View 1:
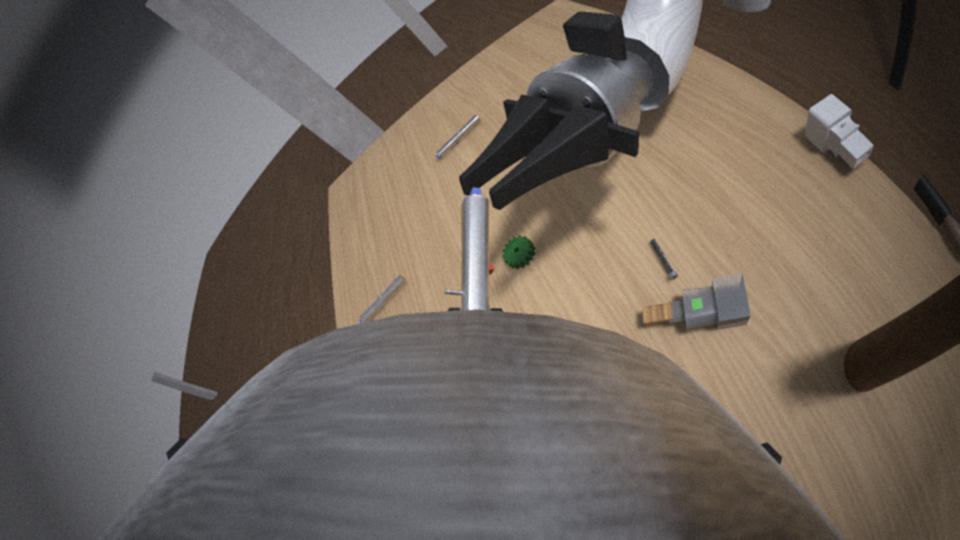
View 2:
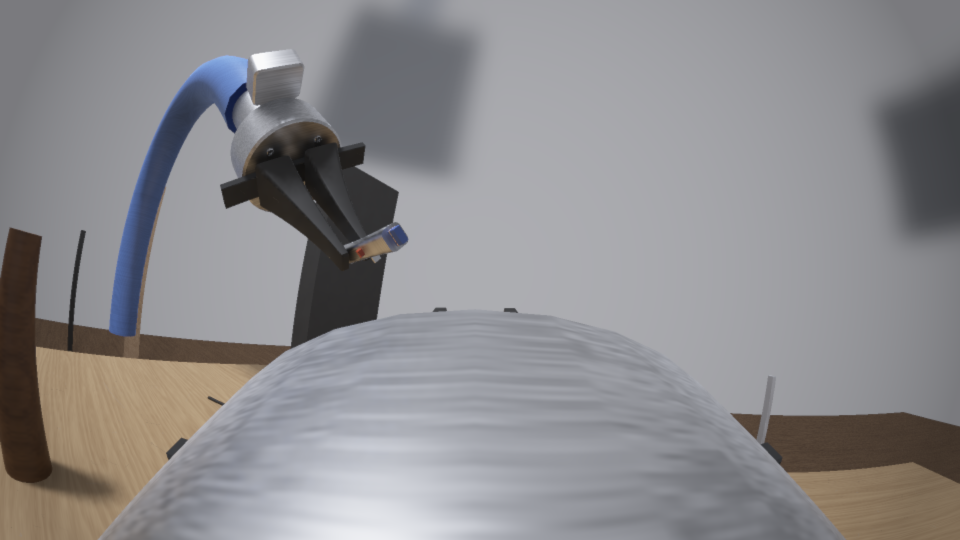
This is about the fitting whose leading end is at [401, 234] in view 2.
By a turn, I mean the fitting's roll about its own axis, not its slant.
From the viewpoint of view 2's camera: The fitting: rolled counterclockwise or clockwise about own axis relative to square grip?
Counterclockwise
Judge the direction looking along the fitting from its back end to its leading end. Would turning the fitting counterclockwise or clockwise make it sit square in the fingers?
Counterclockwise
